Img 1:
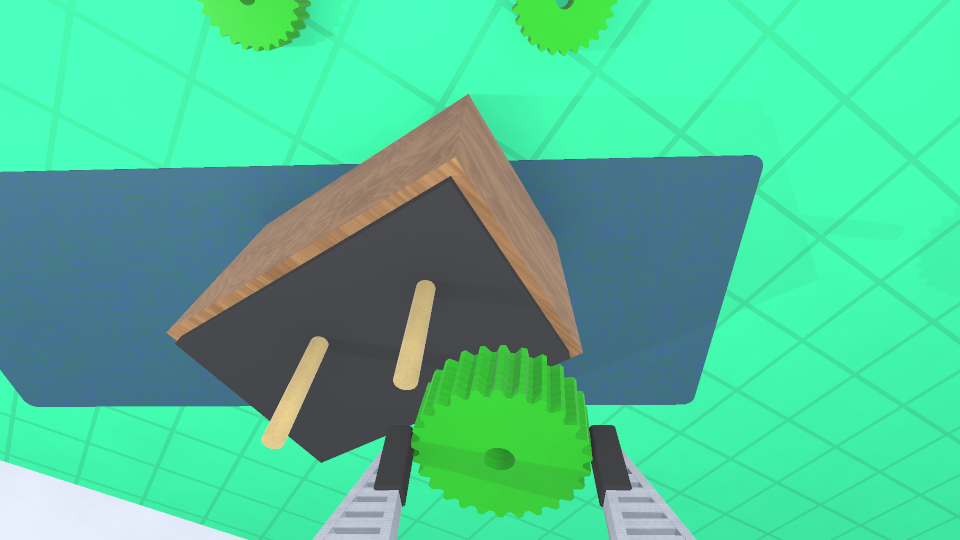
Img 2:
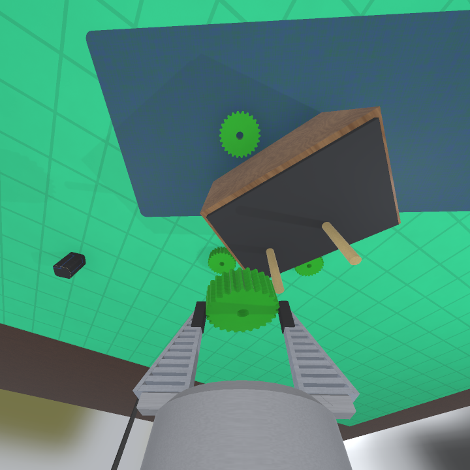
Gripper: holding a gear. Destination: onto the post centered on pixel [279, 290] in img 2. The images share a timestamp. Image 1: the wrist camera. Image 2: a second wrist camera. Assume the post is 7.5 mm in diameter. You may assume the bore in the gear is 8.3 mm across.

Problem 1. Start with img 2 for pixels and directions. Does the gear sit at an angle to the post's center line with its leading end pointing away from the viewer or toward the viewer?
toward
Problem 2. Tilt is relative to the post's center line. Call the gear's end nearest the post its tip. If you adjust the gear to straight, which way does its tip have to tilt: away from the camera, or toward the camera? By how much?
Away from the camera, 5 degrees
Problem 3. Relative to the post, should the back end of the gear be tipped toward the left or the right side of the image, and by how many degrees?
Toward the left side, 5 degrees
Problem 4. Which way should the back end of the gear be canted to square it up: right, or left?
It should be canted left.
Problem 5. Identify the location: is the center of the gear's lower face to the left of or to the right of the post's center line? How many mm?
28 mm left
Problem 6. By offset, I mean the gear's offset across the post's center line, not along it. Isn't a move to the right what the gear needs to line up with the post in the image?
Yes
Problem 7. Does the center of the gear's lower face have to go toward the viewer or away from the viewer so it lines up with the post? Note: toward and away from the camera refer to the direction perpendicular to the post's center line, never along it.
away
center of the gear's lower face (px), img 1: (504, 410)
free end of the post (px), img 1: (405, 381)
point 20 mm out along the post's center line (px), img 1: (393, 436)
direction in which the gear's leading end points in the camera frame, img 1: [0.12, -0.47, 0.88]
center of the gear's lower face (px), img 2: (240, 291)
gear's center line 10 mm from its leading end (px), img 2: (241, 303)
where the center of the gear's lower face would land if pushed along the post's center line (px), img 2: (240, 284)
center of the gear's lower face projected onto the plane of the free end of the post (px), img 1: (503, 394)
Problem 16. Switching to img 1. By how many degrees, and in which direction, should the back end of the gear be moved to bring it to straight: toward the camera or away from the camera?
3°, away from the camera
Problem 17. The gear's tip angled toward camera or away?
away
